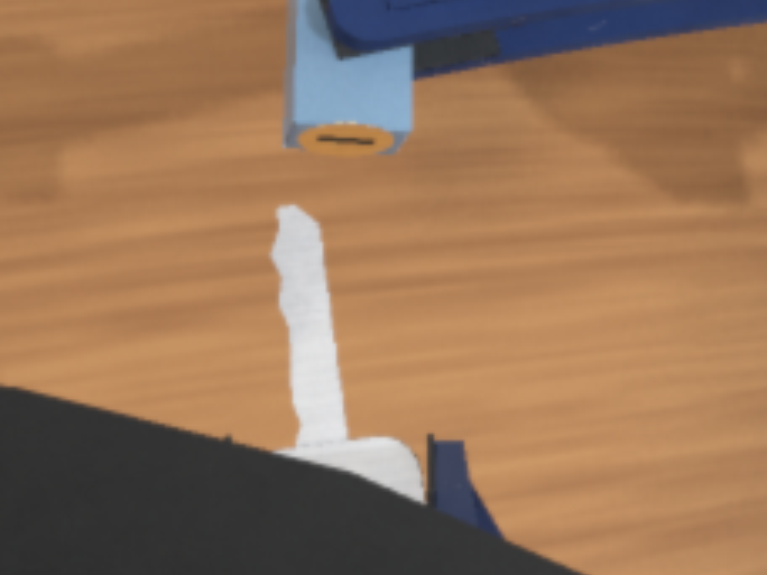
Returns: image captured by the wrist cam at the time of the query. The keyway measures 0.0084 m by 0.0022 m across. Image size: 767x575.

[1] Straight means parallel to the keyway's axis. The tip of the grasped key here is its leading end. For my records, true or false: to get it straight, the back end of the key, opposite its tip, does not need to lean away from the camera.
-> True
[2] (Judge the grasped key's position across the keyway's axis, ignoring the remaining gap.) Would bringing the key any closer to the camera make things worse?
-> Yes
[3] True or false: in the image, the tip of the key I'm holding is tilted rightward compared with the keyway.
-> False
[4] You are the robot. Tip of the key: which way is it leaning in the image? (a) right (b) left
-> b
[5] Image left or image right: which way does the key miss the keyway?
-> Image left
